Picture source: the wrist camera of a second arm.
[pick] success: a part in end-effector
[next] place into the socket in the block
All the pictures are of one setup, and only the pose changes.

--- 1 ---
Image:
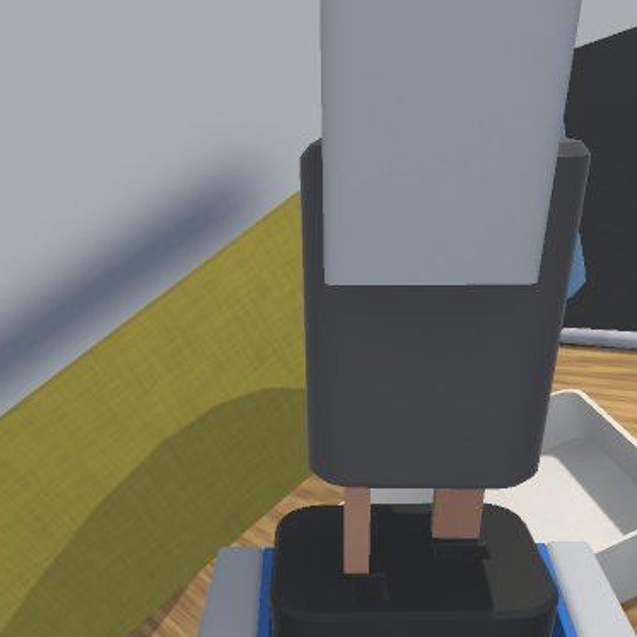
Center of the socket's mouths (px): (419, 551)

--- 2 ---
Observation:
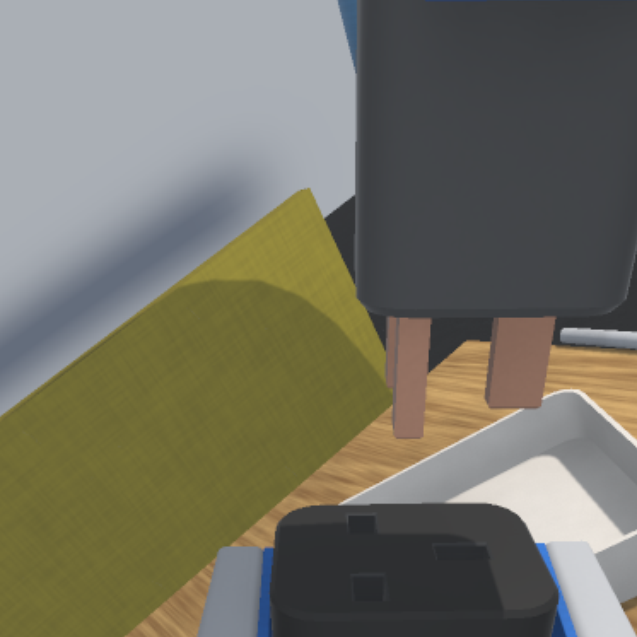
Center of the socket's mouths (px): (419, 551)

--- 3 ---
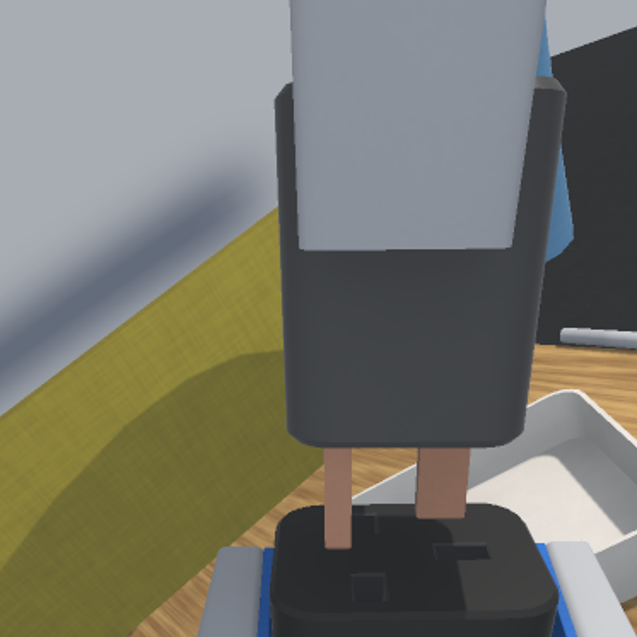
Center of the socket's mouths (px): (419, 551)

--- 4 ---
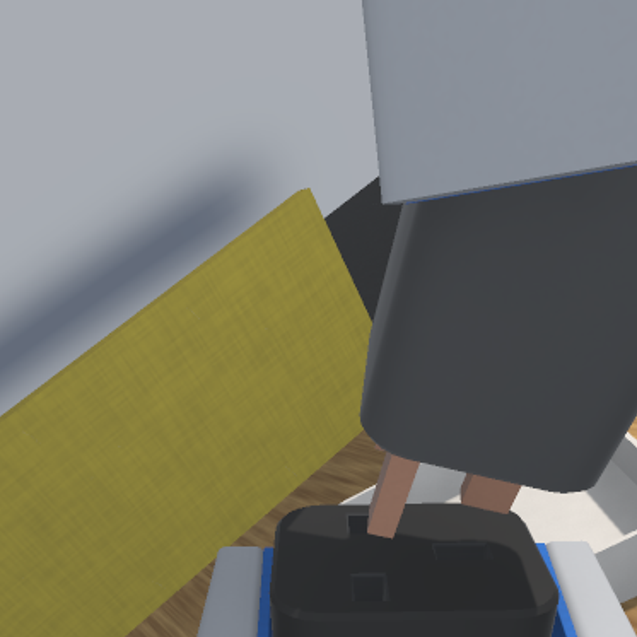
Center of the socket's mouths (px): (419, 551)

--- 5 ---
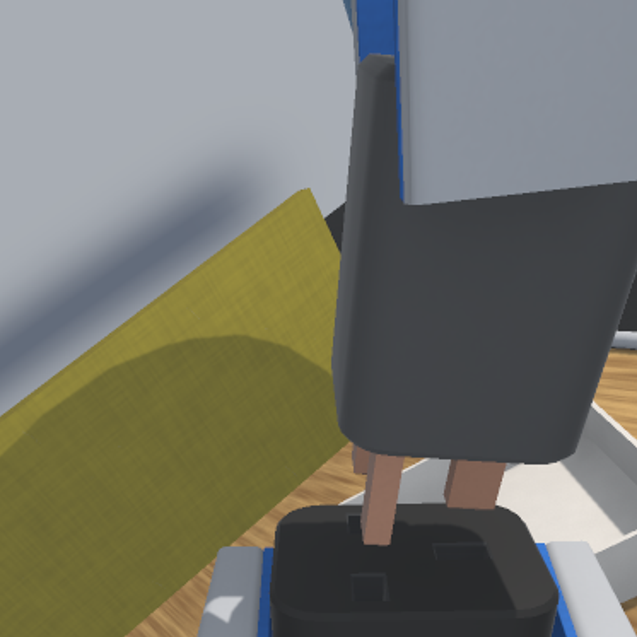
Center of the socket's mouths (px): (419, 551)

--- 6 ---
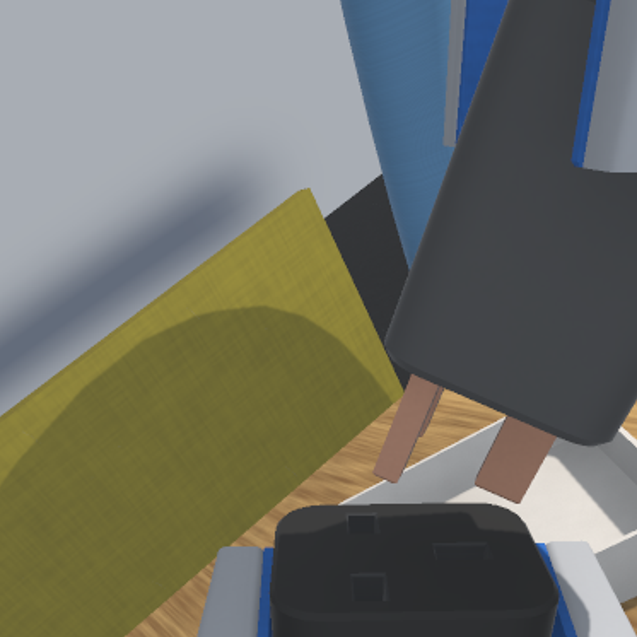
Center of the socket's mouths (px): (419, 551)

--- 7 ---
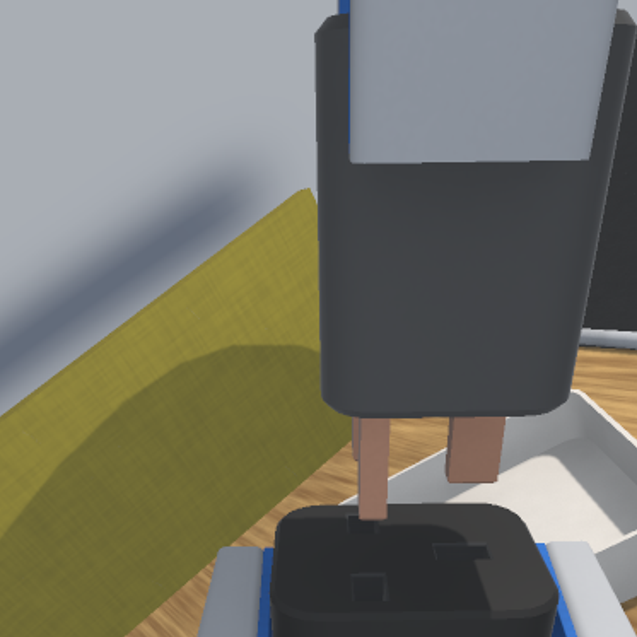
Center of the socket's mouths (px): (419, 551)

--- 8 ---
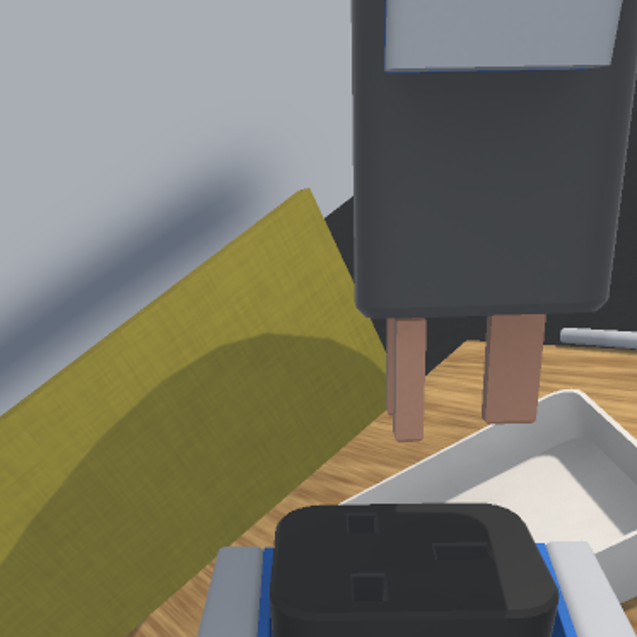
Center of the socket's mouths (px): (419, 551)
